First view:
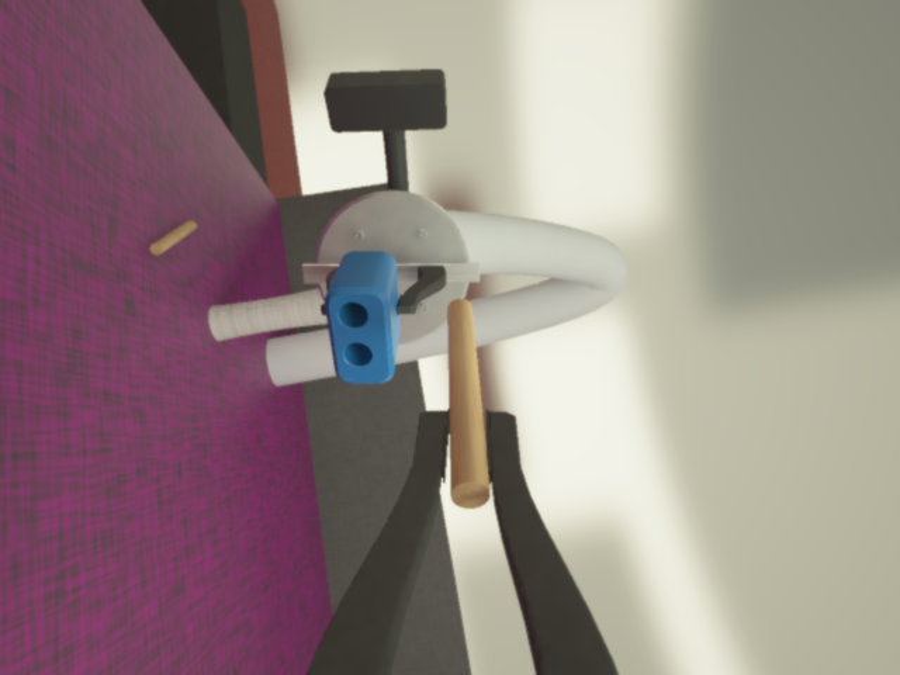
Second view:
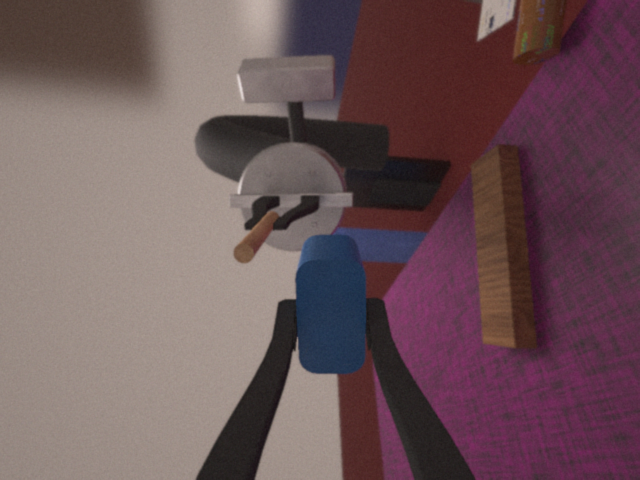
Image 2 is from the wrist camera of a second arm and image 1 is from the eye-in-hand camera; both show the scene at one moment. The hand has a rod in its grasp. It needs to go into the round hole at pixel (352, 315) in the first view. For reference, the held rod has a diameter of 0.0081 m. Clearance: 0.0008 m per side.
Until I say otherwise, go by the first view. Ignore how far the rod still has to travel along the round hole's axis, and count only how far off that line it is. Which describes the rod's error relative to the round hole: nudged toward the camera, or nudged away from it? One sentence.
It's nudged toward the camera.

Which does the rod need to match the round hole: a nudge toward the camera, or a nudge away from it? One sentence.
It needs a nudge away from the camera.

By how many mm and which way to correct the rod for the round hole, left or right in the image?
34 mm left

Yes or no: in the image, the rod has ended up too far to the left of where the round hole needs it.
No

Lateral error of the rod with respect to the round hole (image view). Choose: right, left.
Right
